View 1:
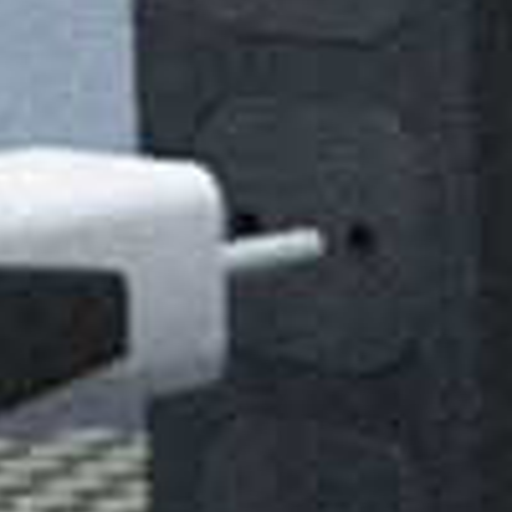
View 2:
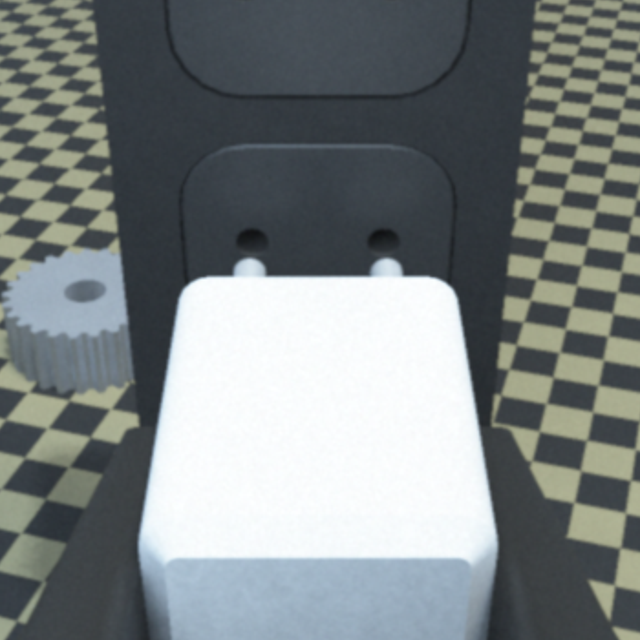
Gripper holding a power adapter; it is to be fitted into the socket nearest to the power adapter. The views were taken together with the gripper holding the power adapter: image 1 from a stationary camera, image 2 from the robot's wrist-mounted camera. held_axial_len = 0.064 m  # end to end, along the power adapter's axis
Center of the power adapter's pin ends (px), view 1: (256, 242)
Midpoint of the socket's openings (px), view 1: (303, 234)
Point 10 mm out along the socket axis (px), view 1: (240, 244)
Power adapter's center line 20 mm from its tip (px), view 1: (126, 265)
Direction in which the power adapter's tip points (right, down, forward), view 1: [0.73, -0.15, 0.67]
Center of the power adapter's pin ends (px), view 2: (318, 270)
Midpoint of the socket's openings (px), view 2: (317, 242)
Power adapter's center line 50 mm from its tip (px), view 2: (318, 521)
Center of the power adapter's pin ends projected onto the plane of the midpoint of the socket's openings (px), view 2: (318, 242)
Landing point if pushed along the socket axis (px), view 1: (303, 235)
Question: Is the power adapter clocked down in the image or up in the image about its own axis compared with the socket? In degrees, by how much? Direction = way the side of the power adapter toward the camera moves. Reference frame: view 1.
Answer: 0°
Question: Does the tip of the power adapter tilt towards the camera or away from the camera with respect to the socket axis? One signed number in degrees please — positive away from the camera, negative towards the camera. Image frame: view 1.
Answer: 0
